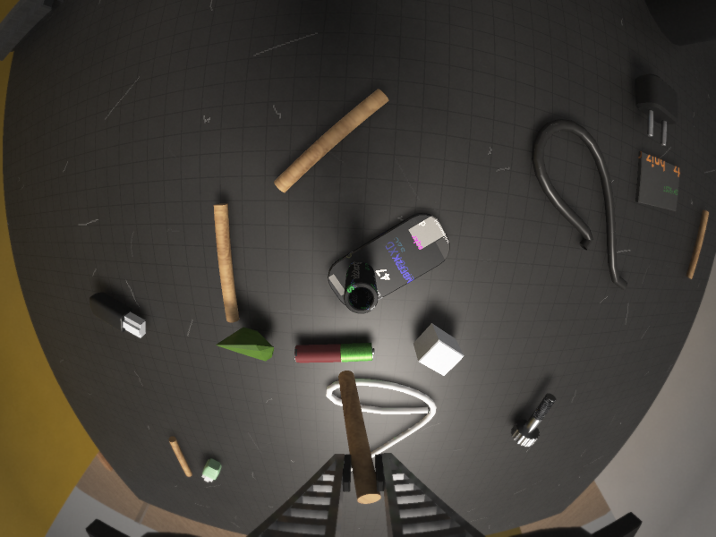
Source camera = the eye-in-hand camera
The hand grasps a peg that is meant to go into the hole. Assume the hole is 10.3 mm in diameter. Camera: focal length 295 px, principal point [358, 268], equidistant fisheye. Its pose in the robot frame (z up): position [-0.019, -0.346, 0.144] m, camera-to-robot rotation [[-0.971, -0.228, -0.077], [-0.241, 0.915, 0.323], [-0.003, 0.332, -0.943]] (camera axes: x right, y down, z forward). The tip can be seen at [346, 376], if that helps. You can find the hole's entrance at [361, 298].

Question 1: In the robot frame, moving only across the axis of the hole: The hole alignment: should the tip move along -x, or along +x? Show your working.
Move right ≈ 5.5 mm, along [-0.98, -0.21, 0.00]
Move to the far side ≈ -41.2 mm, along [-0.21, 0.98, 0.00]
x: 5.5 × -0.98 + -41.2 × -0.21 = 3.3 mm
Answer: +x

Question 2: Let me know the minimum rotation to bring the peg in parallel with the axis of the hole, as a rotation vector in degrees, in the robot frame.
[-2, 8, 0]

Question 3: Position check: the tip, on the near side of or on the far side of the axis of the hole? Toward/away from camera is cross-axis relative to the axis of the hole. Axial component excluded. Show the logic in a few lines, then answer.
Tip at [346, 376], hole at [361, 298]
Gap along the axis ≈ 1.9 mm
Pushed straight in, it lands at [346, 374]
Its miss has a component of 75.4 px to the far side
Scale that way ≈ 1.83 px/mm
Offset = 75.4 / 1.83 = 41.2 mm
Answer: far side

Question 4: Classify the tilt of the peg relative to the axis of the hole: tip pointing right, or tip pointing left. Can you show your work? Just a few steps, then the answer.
Tip at [346, 376]
50 mm back along its center line: [361, 461]
If it were straight, that would be at [341, 462]
The difference has a component of 20.2 px right
At about 2.82 px/mm, that's 20.2 / 2.82 = 7.2 mm
Its tail end leans asin(7.2 / 50) = 8° that way, so its tip points left
Answer: left

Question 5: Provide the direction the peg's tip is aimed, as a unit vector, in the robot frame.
[0.14, 0.03, -0.99]

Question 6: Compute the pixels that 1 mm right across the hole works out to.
2.4

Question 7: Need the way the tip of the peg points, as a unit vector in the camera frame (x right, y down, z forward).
[-0.14, -0.33, 0.93]

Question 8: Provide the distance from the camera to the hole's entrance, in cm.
12.5 cm

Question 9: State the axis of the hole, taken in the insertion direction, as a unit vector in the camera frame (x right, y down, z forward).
[0.00, -0.33, 0.94]

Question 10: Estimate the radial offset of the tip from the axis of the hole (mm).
41.5
